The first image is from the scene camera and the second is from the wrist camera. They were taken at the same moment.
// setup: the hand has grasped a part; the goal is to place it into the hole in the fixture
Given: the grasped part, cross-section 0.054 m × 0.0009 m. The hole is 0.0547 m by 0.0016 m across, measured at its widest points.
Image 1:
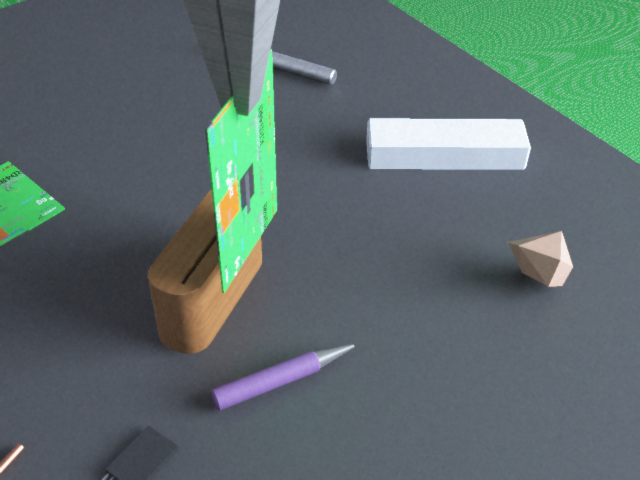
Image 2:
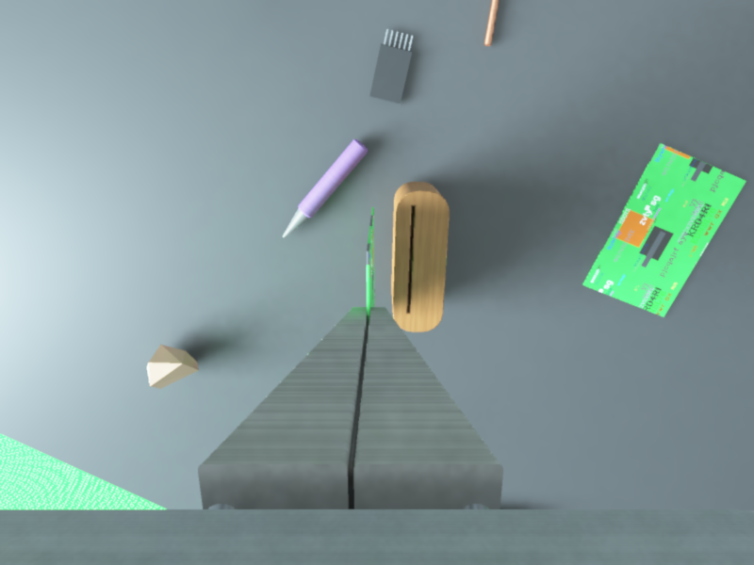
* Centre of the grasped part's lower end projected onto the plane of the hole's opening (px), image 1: (250, 252)
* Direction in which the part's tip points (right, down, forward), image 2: [0.00, -0.30, 0.95]
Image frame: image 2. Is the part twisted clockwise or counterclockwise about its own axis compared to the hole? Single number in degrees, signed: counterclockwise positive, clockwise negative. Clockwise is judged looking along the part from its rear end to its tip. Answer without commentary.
1
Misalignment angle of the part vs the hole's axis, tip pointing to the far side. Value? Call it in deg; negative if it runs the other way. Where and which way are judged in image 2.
0
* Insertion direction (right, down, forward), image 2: [0.00, -0.30, 0.95]
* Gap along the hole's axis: 1.4 mm
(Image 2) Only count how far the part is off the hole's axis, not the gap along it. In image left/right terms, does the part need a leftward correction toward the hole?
No
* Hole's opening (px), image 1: (213, 240)
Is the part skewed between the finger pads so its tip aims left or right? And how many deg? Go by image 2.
0 degrees
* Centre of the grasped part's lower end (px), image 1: (250, 250)
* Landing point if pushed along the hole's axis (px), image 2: (373, 261)
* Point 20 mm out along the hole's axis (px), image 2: (413, 272)
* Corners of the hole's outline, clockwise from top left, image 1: (239, 202), (242, 203), (184, 282), (181, 281)
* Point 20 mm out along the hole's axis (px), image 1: (209, 207)
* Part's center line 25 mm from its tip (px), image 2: (372, 277)
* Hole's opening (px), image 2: (410, 261)
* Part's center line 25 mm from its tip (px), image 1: (248, 208)
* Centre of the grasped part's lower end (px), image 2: (373, 262)
